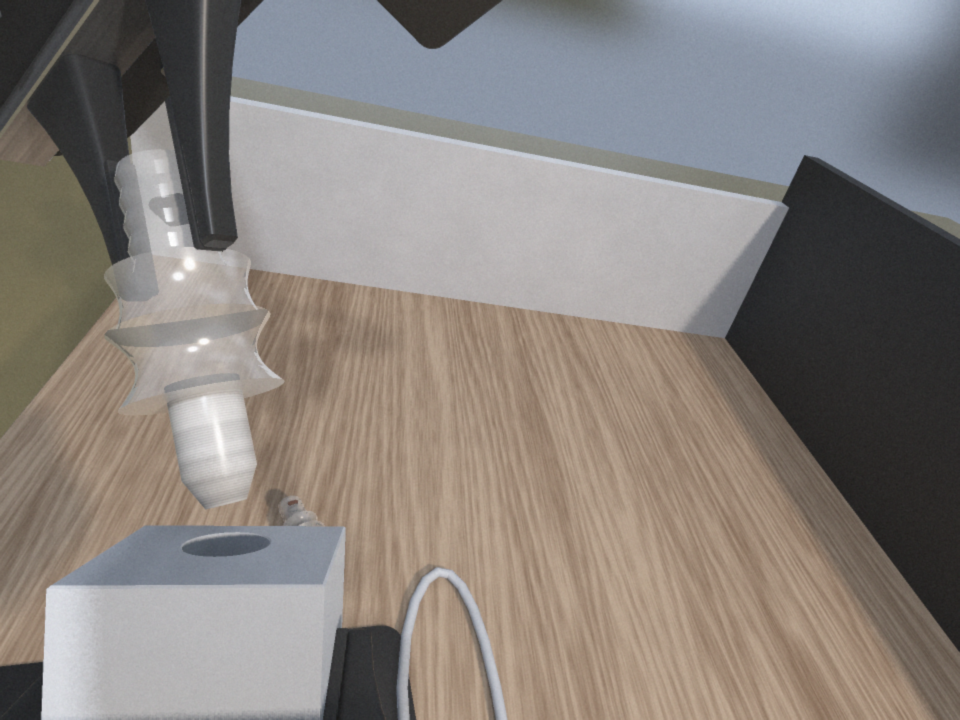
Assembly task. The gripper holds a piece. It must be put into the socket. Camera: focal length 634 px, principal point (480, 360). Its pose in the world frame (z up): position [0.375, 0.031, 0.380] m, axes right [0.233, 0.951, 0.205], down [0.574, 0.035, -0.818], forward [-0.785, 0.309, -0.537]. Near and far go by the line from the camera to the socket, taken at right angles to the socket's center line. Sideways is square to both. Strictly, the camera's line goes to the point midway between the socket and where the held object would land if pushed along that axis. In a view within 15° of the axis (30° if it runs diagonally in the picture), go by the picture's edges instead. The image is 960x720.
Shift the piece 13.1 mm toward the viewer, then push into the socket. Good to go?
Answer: Not yet. Swing the piece's rear end 12° to the right and 11° toward the viewer, pivoting on its tip. Then make that move, and slide it straight in.
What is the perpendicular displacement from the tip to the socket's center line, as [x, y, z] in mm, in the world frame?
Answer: [10.7, 1.1, 7.4]
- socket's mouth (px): (227, 543)
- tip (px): (226, 504)
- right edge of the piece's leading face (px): (246, 499)
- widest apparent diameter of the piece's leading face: 42 px
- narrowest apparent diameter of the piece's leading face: 1 px
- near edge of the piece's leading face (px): (225, 504)
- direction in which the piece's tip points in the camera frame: [0.24, 0.97, -0.11]
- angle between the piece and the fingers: 0°
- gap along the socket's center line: 3.9 mm
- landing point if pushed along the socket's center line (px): (225, 524)
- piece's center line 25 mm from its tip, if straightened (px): (231, 372)
